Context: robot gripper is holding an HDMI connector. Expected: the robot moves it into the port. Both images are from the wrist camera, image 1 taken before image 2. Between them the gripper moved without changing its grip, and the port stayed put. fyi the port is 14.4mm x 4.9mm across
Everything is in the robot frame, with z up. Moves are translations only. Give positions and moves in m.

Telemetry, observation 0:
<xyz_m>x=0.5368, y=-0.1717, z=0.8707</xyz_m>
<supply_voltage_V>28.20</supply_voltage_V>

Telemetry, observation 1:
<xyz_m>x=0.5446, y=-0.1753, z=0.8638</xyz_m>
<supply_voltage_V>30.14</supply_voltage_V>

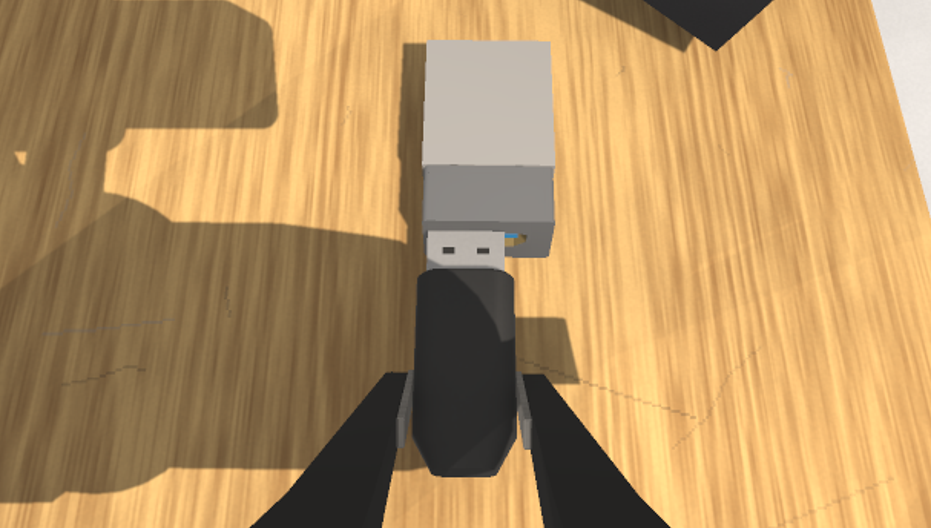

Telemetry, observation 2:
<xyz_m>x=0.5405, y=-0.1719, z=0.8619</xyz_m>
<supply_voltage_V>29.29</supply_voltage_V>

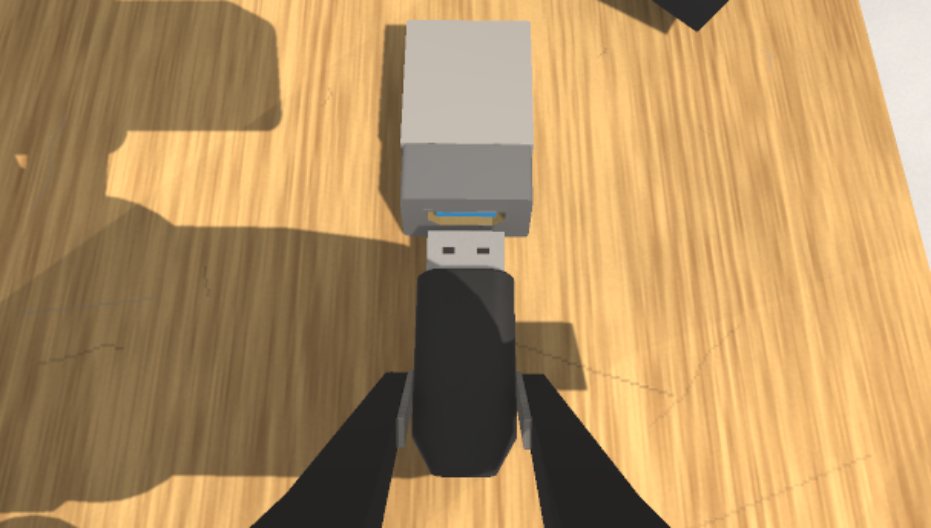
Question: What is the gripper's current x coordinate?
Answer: 0.5405 m
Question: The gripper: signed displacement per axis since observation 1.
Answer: x=-0.0041, y=0.0034, z=-0.0019
